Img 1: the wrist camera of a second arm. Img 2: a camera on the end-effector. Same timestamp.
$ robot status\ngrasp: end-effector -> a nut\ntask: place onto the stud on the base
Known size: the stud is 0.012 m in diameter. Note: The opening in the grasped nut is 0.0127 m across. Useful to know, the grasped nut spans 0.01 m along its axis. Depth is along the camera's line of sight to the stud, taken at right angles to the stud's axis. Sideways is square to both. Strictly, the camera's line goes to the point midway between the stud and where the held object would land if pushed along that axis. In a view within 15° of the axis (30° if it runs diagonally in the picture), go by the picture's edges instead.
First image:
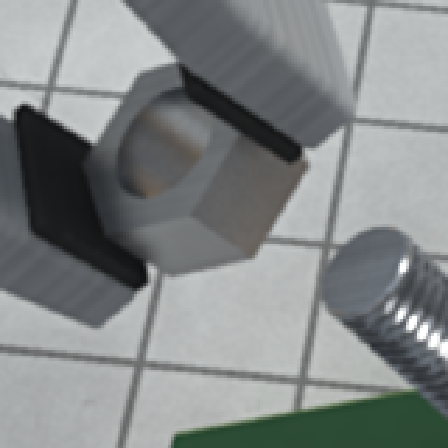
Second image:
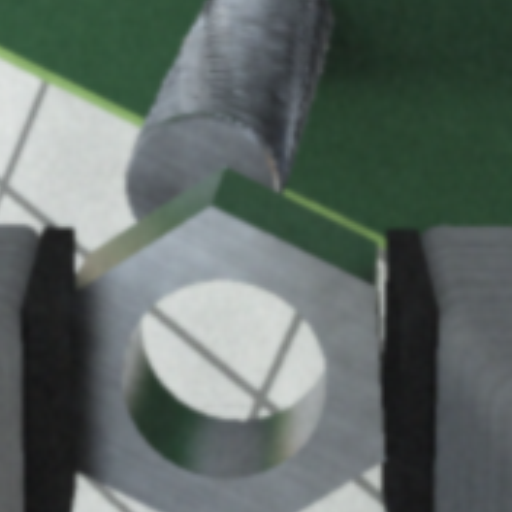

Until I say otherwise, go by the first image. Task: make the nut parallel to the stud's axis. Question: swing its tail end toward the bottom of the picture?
no
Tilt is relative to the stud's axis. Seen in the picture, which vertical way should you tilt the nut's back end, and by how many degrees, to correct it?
Up, 6°
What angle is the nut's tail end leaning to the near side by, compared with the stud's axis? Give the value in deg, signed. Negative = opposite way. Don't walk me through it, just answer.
+5
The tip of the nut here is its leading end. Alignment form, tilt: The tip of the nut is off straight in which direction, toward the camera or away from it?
The tip is off straight by 5° away from the camera.
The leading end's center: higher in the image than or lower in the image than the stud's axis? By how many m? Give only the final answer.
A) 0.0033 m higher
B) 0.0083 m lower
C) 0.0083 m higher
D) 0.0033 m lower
D
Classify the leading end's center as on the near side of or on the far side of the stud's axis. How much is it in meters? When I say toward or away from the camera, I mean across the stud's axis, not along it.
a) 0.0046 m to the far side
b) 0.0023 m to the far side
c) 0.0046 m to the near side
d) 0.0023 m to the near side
a
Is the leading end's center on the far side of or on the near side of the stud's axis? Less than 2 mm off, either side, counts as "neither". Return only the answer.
far side
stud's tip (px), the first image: (362,268)
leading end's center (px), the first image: (228,187)
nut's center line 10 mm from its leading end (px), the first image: (164,142)
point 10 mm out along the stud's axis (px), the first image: (307,216)
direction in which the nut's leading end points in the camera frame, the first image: [0.55, 0.42, 0.72]
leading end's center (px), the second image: (237,327)
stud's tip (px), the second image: (201,189)
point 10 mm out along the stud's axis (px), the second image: (179,243)
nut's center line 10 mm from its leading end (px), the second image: (224,379)
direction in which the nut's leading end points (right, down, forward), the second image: [0.08, -0.15, 0.99]
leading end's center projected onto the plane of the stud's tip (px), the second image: (267,230)
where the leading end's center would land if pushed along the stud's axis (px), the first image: (322,273)
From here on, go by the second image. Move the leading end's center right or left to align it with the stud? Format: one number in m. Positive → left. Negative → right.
+0.0056
